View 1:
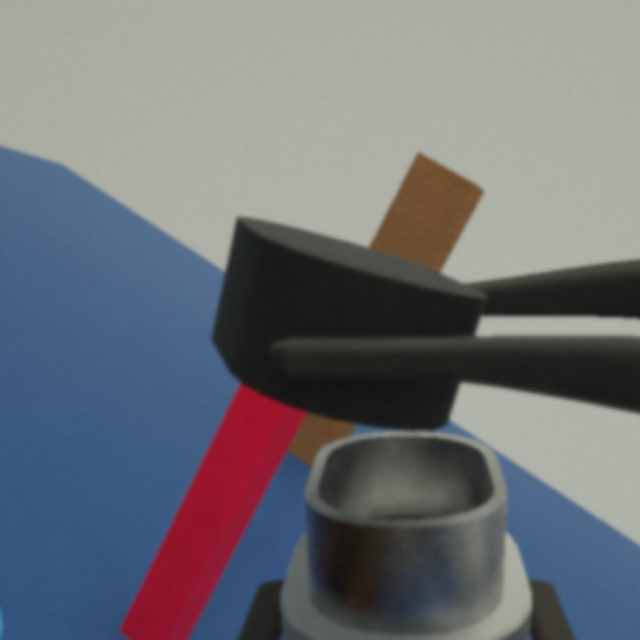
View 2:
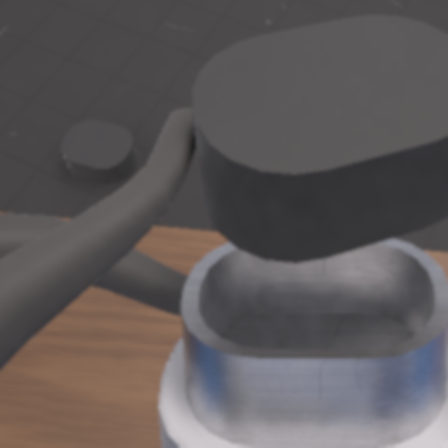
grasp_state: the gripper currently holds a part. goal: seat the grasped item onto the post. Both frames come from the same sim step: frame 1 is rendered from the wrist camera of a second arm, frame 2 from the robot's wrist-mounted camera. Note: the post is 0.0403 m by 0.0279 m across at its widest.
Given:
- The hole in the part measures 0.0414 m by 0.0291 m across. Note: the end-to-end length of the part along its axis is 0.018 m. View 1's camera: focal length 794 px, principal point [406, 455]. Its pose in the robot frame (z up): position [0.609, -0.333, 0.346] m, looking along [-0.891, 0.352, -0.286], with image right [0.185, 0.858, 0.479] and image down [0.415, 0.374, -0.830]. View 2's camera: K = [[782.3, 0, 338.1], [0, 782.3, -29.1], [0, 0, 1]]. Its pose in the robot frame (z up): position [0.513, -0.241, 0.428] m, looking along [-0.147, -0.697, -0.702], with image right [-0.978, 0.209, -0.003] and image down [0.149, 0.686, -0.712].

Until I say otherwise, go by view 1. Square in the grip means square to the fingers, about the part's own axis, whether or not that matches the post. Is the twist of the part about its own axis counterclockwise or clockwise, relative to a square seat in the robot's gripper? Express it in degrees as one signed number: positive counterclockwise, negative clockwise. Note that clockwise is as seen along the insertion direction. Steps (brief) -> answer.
Across its leading end, its midline runs from [218, 356] to [421, 393]
Square in the fingers, that would run from [220, 347] to [429, 404]
So it's rolled about 21° counterclockwise
So: 21

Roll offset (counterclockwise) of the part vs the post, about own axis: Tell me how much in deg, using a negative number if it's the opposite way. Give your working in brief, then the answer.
Across its leading end, its midline runs from [218, 356] to [421, 393]
Matched to the post, that would run from [220, 347] to [429, 404]
So it's rolled about 21° counterclockwise
So: 21

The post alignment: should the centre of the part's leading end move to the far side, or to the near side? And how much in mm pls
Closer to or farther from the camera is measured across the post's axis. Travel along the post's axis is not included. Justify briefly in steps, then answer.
View 1: leading end at [326, 376], post at [406, 471]
View 2: leading end at [337, 169], post at [317, 289]
Let g be the gap along the axis, d the offset away from view 1's camera, and s the offset to the right in view 1
s ≈ -11.4 mm
In view 1 it looks 13.8 mm out along the axis: 0.94 g + 0.34 d + 0.02 s = 13.8
In view 2 it looks 3.4 mm across the axis (right is positive): 1.0 d + 0.02 s = 3.4
Solving: g = 13.6 mm, d = 3.6 mm
So: 3.6 mm to the near side

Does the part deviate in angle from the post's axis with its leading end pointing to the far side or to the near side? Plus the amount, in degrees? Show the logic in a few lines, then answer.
If it were straight, the part would be seen about 77° from end-on
It's seen about 77° from end-on
Its tail end leans 77 - 77 = 0°
So: 0 degrees

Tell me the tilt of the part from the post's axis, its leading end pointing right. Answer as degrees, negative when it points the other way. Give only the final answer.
-16

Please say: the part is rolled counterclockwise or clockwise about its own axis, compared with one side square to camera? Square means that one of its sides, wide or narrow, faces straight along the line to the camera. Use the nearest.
counterclockwise

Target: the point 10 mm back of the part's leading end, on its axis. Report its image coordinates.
[343, 309]

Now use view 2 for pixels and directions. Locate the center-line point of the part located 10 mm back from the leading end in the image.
[339, 123]

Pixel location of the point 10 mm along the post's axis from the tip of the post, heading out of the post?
[317, 231]

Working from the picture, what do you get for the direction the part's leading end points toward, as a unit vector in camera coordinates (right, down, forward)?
[-0.02, 0.85, 0.53]

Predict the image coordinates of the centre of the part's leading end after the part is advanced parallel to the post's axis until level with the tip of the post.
[337, 242]

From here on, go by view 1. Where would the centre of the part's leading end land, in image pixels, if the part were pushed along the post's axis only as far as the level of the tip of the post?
[328, 464]

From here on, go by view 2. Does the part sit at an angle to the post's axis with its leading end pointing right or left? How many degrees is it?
1 degree left

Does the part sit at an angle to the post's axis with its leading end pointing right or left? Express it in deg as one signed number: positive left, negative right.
1
